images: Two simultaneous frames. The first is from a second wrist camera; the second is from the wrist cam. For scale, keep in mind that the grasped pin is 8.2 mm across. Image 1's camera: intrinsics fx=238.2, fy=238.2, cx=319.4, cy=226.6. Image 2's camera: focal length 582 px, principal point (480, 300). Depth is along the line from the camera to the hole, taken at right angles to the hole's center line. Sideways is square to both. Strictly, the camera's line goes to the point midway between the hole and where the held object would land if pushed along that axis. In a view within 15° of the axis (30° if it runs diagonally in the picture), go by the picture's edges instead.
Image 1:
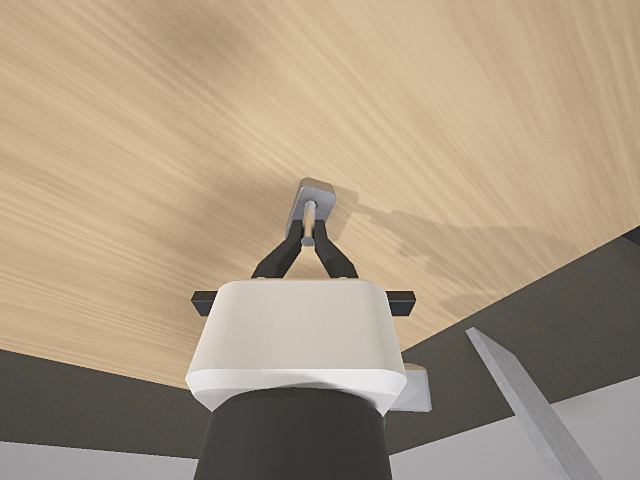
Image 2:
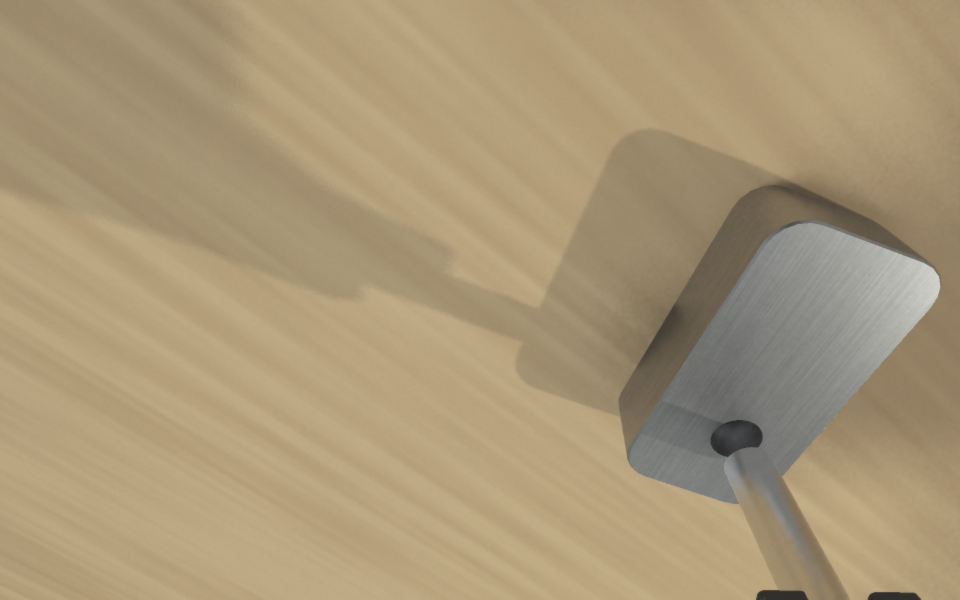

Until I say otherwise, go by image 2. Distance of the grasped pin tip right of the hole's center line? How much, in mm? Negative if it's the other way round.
0.2
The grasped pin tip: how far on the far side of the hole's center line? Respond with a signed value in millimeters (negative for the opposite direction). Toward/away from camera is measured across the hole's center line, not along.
2.9
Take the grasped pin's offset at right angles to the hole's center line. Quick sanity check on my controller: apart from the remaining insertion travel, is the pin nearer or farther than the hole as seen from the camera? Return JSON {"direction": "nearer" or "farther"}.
{"direction": "farther"}
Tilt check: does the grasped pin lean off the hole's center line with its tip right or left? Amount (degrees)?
Left, 4°
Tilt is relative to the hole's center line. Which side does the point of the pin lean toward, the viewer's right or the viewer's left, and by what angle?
The viewer's left, 4°
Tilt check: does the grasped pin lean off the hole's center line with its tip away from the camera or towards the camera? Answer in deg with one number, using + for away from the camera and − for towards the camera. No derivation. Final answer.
-2
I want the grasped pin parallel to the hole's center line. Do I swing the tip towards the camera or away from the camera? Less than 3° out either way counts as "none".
none
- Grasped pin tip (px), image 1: (310, 205)
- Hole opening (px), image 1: (312, 205)
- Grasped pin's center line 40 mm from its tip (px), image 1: (307, 237)
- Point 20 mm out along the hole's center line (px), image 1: (313, 220)
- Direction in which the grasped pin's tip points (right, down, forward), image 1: [0.01, -0.58, 0.82]
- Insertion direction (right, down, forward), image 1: [-0.07, -0.58, 0.81]
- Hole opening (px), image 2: (736, 439)
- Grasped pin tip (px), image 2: (747, 464)
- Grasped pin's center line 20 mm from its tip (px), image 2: (798, 565)
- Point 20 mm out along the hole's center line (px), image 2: (773, 532)
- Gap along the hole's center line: 3.5 mm
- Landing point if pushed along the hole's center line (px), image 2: (741, 450)
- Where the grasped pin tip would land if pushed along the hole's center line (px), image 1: (310, 202)
